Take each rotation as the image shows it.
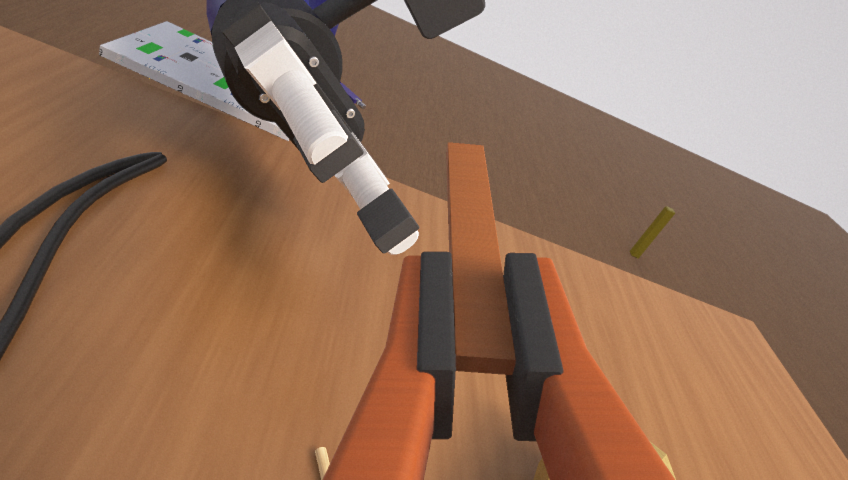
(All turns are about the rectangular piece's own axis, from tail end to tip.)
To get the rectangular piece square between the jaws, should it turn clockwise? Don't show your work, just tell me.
No
